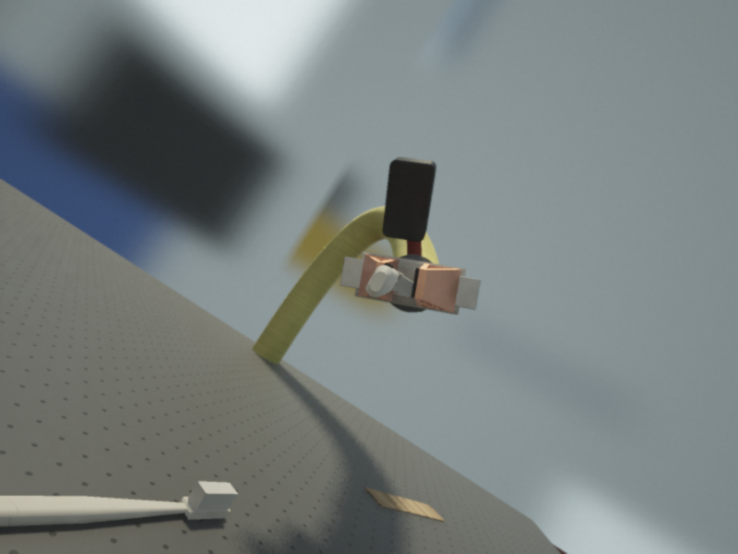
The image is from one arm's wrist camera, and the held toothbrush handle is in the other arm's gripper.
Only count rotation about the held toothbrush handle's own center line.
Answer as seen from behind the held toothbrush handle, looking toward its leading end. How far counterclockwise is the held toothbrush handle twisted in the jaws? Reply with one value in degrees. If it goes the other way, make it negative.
21

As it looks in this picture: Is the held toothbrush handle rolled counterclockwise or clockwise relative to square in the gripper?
clockwise

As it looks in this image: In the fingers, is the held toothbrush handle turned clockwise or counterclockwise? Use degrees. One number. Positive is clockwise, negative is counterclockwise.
21
